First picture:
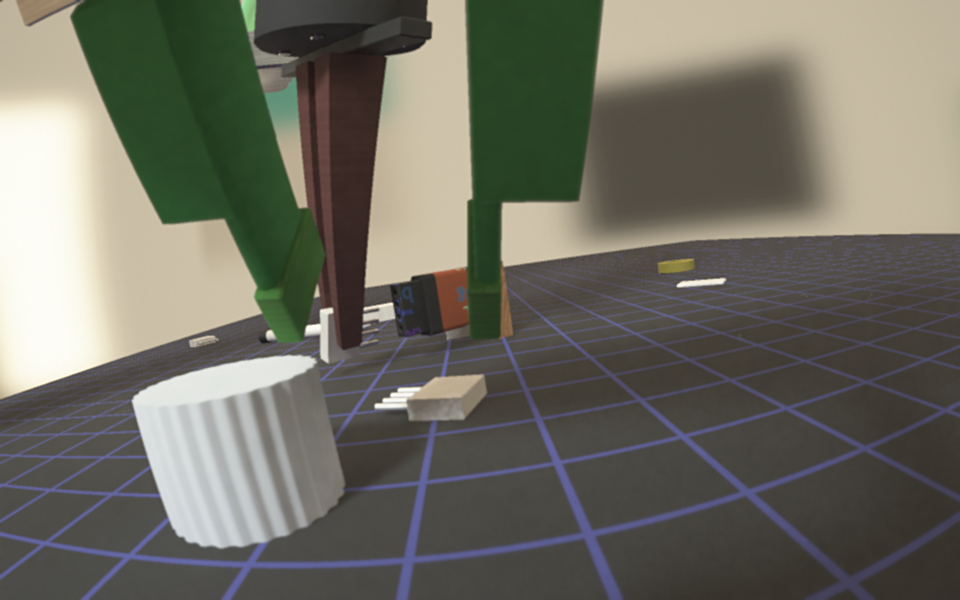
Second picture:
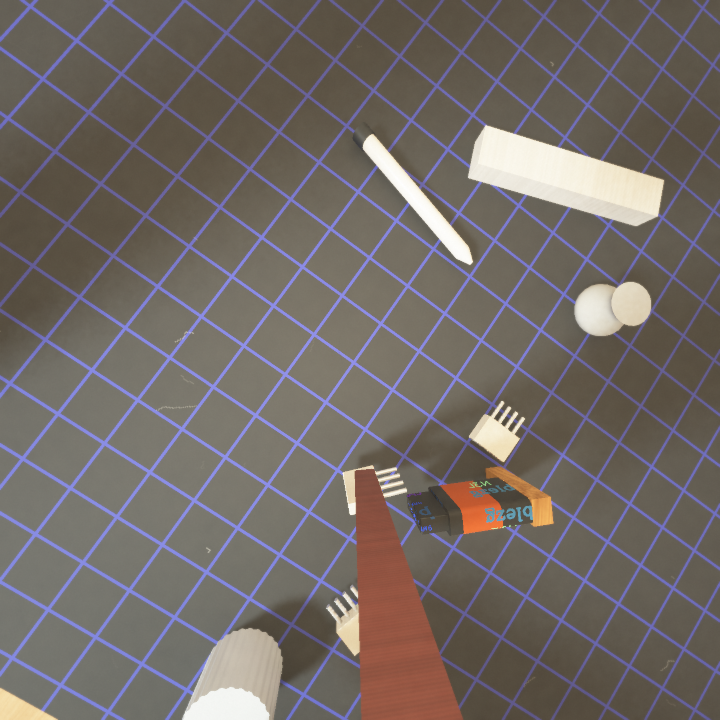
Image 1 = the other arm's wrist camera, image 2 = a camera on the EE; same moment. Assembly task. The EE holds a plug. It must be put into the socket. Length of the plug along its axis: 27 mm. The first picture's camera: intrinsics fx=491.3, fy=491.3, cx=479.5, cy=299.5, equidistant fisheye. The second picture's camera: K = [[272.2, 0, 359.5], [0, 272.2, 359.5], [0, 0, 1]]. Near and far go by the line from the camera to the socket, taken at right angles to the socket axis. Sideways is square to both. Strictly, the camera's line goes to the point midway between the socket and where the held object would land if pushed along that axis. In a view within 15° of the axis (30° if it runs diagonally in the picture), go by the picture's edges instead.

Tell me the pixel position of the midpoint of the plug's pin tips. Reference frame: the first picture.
[377, 325]

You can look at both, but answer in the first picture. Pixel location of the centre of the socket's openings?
[397, 311]

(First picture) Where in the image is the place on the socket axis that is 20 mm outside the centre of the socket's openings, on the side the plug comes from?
[356, 320]

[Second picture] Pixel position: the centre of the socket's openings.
[413, 512]

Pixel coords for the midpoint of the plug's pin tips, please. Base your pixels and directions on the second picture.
[401, 478]

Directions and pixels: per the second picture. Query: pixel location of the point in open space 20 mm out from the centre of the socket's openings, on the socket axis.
[371, 519]

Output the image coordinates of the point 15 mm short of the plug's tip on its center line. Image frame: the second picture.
[371, 486]

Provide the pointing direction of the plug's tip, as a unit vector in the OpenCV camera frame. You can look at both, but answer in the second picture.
[0.98, -0.18, 0.13]

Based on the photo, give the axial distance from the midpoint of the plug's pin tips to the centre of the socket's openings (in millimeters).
3

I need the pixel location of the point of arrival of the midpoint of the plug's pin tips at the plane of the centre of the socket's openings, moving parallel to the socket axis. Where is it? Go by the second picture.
[407, 477]

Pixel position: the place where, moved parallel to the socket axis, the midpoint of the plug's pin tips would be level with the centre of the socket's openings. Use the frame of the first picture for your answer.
[383, 324]

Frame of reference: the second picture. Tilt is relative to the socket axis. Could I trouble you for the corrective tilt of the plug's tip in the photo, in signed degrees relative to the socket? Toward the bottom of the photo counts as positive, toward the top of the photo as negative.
+5°

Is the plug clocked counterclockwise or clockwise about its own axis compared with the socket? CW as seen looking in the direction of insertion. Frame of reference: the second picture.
Clockwise

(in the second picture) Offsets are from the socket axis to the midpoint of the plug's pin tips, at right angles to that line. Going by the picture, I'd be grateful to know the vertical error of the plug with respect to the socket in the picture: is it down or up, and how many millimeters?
Up, 15 mm

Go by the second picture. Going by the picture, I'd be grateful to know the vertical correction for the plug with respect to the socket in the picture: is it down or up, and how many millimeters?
Down, 15 mm
